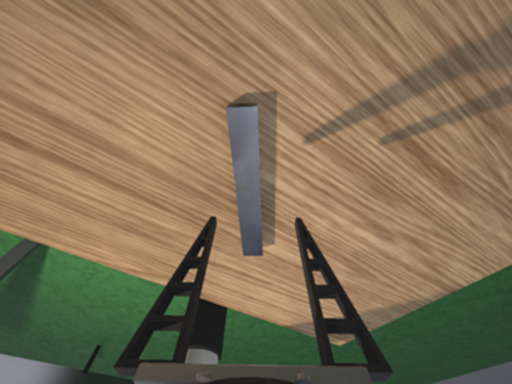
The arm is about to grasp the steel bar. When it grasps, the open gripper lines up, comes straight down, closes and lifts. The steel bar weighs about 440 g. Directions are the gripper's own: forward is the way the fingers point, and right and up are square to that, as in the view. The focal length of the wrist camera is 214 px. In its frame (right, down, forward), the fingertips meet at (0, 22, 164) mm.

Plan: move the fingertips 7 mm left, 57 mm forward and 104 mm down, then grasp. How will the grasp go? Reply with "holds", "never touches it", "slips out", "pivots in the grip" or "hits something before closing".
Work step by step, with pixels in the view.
Open fingertips: (225, 251) and (273, 252)
Their height above the table: 7 mm
Way in: clear.
The fingers overlap it by 6 mm from their tips.
Width at the pads: 24 mm
Once gripped, the pads press on it head-on.
Weight: about 440 g
Center of mass: (248, 194), 87 mm horizontally from the middle of where it's gripped
That's more twist than the pads can resist.
Answer: pivots in the grip
